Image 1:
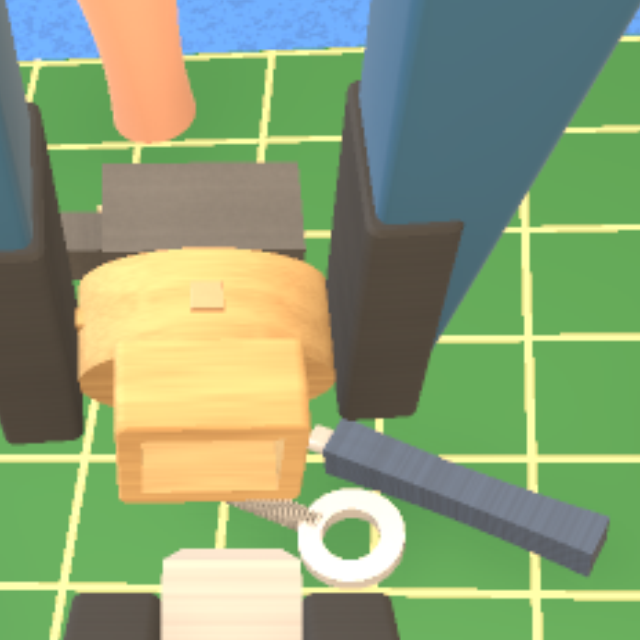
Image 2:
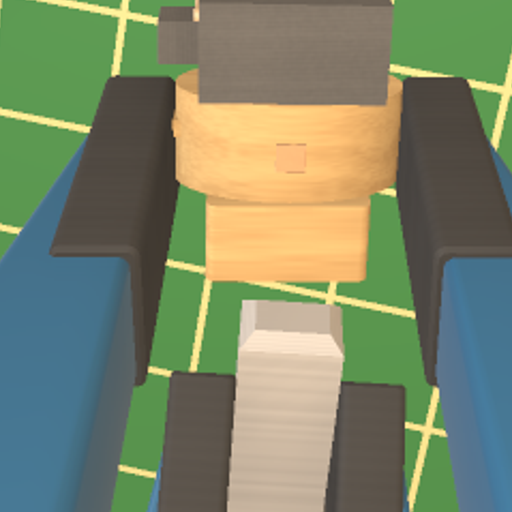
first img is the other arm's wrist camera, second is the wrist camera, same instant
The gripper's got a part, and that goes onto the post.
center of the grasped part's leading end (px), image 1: [211, 467]
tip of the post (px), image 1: [231, 558]
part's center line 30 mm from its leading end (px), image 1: [201, 252]
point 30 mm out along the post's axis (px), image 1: [231, 314]
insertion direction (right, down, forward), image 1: [0.00, 0.93, -0.38]
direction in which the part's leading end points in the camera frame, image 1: [0.05, 0.88, -0.47]
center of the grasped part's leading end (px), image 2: [283, 248]
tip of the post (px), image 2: [292, 316]
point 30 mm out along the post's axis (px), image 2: [312, 135]
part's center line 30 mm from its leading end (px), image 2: [291, 44]
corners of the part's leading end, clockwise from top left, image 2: [207, 216], [353, 217], [366, 283], [204, 283]
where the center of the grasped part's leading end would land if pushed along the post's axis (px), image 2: [277, 311]
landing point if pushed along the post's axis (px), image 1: [211, 561]

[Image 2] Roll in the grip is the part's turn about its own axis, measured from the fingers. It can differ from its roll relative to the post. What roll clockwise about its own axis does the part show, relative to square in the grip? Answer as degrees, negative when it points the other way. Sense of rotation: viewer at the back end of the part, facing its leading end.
-3

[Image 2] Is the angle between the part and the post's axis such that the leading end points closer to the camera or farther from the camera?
closer

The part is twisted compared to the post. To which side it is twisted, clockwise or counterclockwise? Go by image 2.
Counterclockwise

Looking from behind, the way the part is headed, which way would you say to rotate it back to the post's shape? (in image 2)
Clockwise.

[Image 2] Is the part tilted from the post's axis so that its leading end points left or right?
right

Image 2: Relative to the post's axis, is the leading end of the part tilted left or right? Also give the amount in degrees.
right, 3°

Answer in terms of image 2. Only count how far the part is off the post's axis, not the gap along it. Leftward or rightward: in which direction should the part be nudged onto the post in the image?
Rightward

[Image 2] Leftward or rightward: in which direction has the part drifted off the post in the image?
Leftward
